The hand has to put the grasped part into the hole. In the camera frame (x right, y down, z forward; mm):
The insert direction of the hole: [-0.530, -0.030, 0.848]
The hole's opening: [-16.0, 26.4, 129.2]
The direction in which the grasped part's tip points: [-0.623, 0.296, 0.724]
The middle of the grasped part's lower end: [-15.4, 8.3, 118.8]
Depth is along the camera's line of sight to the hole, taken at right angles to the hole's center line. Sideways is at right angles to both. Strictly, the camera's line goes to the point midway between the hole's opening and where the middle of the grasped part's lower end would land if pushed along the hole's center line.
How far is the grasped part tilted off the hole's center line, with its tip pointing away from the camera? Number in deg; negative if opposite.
-1
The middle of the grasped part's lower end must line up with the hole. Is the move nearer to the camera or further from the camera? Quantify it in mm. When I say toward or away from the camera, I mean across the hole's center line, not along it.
Further, 11.4 mm
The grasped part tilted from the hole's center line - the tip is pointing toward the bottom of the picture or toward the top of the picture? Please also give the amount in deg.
Down, 21°
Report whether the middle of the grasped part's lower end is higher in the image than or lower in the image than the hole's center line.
Higher
